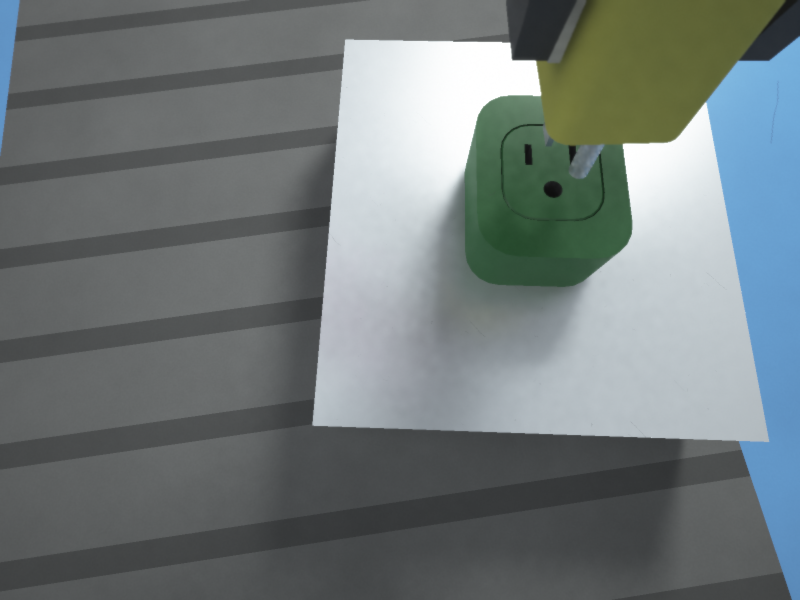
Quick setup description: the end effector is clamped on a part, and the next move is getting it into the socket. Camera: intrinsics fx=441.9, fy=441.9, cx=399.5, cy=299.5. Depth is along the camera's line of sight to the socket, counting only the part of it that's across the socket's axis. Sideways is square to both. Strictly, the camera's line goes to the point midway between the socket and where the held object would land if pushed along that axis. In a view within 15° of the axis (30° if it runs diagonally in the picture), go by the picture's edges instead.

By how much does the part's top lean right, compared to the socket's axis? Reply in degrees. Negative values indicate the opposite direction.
-4
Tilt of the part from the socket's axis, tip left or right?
Right
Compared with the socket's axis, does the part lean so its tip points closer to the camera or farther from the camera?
Closer
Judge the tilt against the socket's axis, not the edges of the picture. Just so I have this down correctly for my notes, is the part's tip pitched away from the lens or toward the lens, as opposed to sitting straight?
Toward
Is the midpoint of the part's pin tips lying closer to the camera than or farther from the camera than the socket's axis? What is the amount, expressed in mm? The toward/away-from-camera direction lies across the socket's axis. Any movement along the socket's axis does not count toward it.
1.8 mm closer
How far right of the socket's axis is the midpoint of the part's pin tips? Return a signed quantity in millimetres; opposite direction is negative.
2.7
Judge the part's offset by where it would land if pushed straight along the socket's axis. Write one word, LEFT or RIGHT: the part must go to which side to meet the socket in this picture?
LEFT
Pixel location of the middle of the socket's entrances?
(551, 170)
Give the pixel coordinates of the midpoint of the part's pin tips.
(574, 153)
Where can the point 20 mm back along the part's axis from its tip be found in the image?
(605, 89)
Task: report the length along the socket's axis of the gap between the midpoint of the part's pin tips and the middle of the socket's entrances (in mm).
12.8
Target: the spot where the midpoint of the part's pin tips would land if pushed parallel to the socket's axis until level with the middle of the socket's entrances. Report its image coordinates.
(557, 180)
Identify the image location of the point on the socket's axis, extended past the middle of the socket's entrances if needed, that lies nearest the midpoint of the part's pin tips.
(567, 143)
